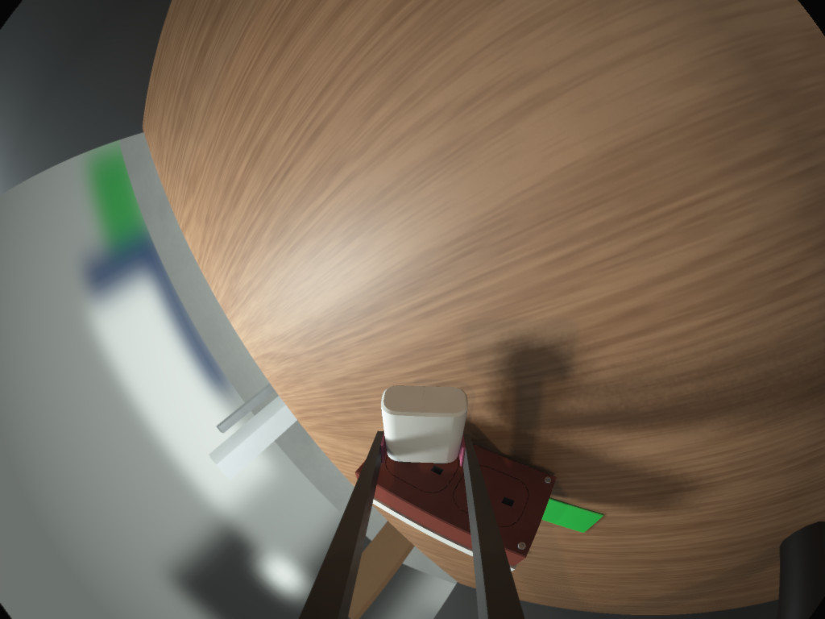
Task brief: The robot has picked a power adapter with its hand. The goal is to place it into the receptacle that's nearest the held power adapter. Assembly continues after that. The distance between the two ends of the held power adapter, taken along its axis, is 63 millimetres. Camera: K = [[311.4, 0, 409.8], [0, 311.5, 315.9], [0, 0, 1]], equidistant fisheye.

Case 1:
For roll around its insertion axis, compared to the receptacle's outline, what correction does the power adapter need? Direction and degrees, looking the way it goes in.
Clockwise 29°
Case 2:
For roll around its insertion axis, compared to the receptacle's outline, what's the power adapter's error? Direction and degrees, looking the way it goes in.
Counterclockwise 29°
